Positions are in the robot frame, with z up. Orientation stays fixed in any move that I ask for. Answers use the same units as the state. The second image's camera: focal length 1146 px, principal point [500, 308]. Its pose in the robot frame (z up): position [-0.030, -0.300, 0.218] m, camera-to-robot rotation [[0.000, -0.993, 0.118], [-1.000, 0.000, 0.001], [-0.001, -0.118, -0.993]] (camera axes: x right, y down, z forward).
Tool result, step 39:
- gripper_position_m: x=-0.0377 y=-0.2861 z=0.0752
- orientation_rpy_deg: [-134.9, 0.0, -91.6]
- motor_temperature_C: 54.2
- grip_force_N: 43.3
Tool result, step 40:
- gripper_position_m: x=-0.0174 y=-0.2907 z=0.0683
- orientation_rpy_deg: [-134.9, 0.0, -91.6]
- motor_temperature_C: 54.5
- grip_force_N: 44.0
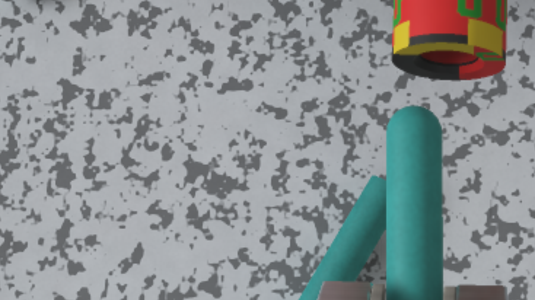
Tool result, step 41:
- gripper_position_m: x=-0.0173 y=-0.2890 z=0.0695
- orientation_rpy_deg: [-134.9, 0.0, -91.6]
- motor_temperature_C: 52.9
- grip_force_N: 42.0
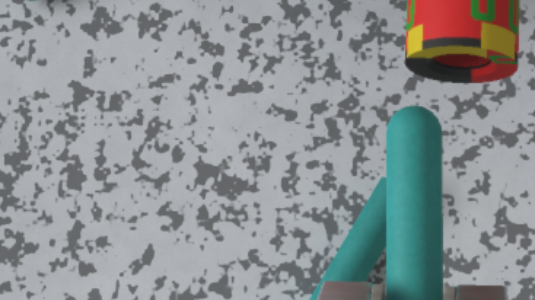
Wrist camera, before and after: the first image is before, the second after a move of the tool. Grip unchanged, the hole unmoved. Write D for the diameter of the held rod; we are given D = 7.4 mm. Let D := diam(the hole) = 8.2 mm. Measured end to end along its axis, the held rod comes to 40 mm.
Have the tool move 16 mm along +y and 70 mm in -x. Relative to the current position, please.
x=-0.0700 y=0.0160 z=0.0000
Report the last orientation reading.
[-134.9, 0.0, -91.6]
